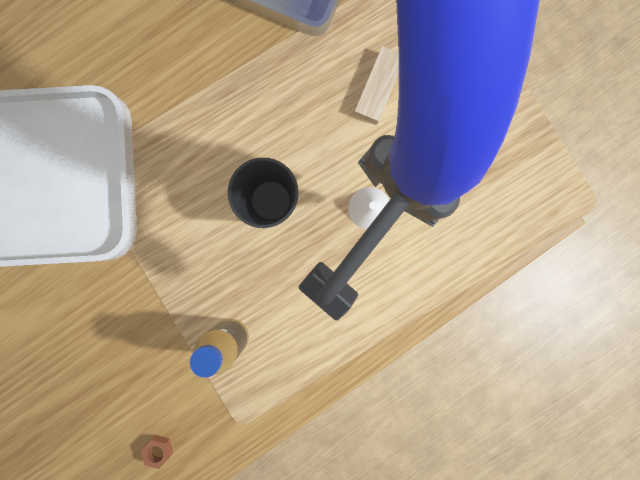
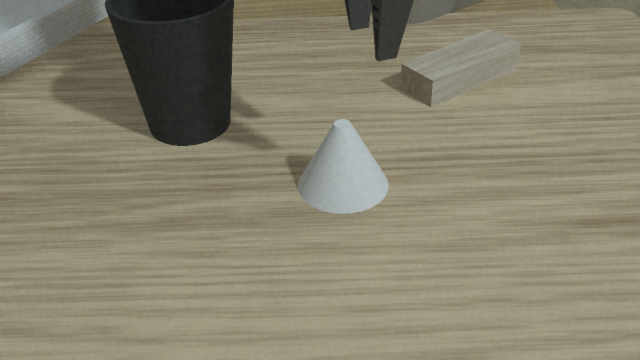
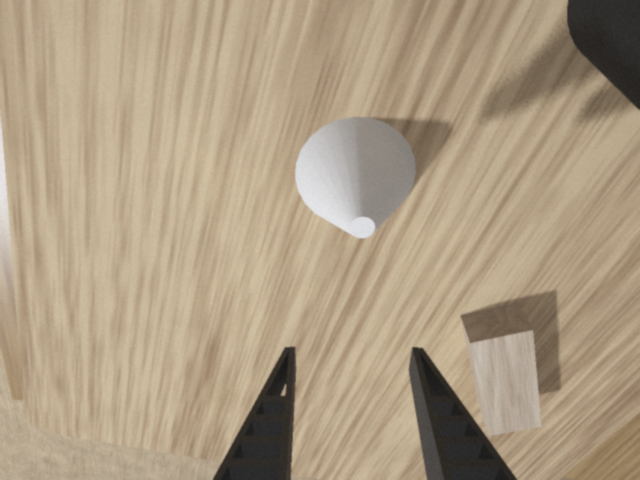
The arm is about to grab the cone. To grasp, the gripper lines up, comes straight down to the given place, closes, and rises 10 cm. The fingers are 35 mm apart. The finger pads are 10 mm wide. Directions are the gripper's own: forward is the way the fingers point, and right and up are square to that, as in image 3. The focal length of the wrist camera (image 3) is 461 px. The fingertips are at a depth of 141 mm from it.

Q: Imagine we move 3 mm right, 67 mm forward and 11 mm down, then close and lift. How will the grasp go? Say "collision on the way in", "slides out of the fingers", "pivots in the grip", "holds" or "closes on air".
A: closes on air
